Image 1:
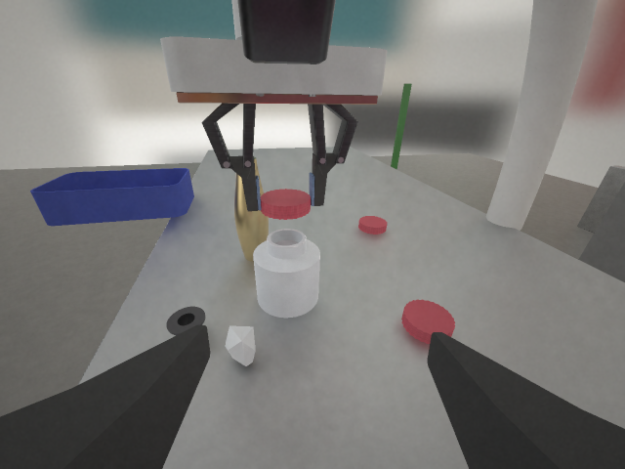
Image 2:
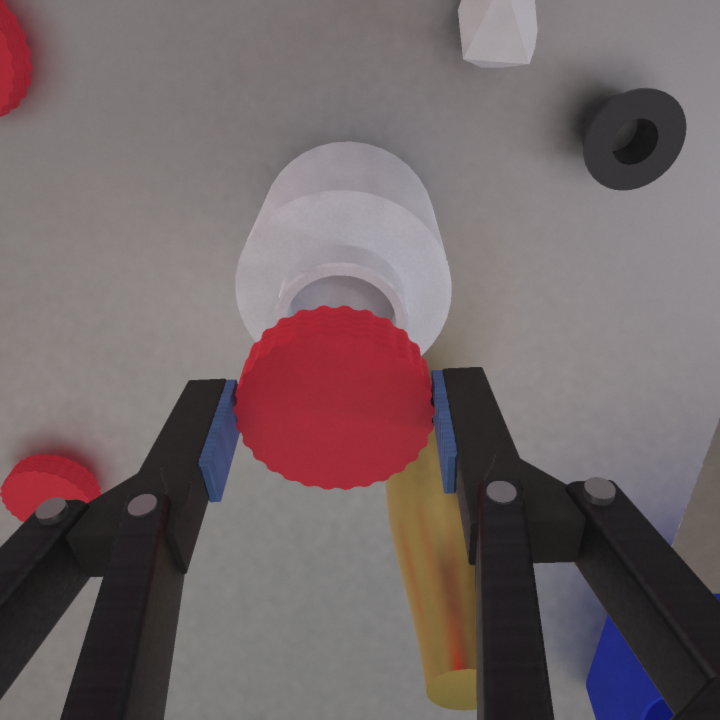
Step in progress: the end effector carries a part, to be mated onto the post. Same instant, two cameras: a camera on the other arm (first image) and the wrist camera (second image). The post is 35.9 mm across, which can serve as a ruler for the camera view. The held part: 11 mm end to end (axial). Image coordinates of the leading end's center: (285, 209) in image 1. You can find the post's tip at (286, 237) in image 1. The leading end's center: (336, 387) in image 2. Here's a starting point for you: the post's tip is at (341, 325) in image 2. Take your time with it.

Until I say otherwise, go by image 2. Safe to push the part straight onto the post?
Yes. It's lined up and straight, so guide it straight on.
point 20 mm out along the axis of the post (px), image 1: (286, 217)
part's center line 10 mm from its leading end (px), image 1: (285, 198)
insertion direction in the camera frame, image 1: [-0.01, 0.88, 0.47]
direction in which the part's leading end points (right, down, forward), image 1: [-0.01, 0.88, 0.47]
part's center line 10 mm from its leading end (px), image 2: (334, 415)
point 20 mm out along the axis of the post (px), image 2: (338, 368)
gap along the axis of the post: 27.6 mm
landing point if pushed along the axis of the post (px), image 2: (341, 325)
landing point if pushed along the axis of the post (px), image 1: (286, 237)
